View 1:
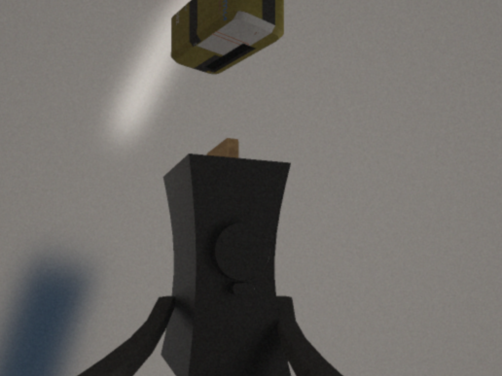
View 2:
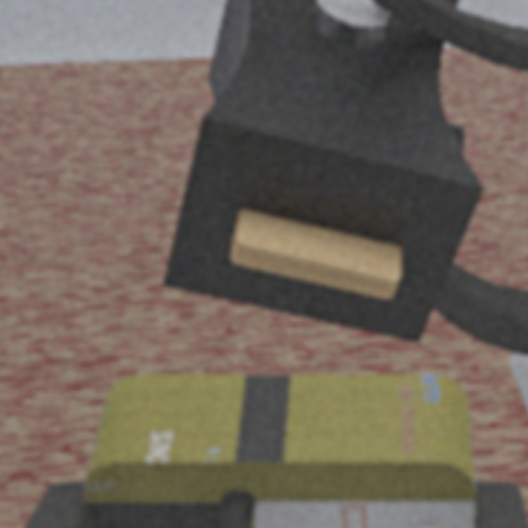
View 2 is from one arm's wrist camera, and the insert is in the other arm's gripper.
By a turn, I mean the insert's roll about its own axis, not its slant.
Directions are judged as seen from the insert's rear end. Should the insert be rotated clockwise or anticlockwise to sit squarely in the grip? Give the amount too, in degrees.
22 degrees anticlockwise
